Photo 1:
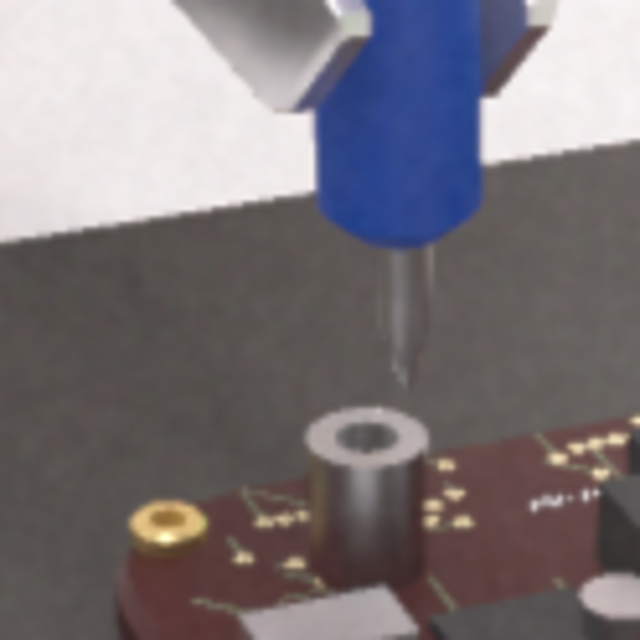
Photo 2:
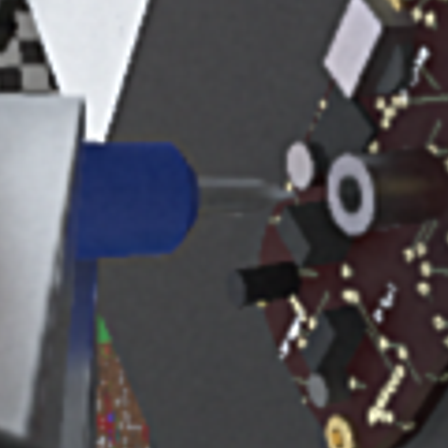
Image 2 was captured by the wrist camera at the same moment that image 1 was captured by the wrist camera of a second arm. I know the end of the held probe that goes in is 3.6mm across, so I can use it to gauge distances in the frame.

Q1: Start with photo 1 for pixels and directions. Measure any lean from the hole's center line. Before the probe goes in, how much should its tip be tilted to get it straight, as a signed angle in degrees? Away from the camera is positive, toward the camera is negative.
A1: -5°
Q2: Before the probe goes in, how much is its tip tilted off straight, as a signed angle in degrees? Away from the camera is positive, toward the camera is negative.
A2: +5°
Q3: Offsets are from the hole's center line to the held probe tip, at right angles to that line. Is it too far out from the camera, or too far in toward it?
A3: Too far in toward the camera, 1.7 mm.
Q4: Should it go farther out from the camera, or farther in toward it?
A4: Farther out from the camera, 1.7 mm.
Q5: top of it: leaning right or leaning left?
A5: left
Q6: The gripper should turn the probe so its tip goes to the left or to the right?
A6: So the tip goes to the left.
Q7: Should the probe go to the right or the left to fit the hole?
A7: It should go to the left.
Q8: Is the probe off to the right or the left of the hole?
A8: It's off to the right.
